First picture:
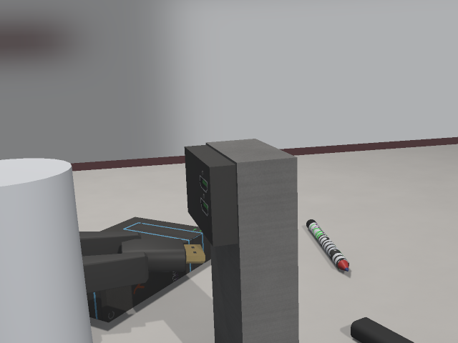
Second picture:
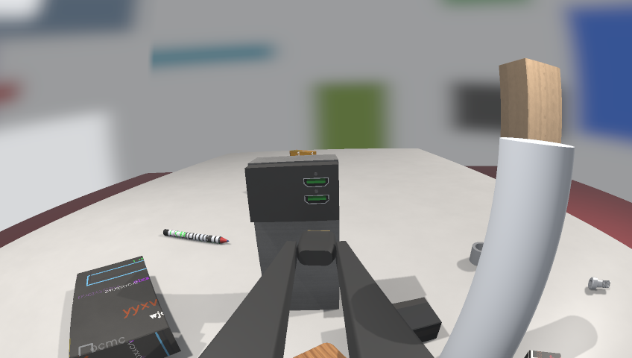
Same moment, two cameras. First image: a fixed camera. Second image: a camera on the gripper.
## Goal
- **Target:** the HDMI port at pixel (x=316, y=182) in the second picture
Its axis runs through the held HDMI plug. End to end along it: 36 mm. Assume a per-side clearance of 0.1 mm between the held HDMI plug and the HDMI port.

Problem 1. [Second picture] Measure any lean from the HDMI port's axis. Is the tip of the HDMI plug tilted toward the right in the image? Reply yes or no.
yes
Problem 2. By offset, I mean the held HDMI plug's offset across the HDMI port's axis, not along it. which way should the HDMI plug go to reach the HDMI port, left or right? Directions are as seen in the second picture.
left
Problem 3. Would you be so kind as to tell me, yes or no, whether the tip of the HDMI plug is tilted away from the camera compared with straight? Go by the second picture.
Yes
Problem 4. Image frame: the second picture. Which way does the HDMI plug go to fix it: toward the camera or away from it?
Toward the camera, 32.8 mm.
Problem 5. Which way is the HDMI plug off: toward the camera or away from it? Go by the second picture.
Away from the camera, 32.8 mm.
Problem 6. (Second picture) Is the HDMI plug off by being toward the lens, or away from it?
Away from the lens, 32.8 mm.
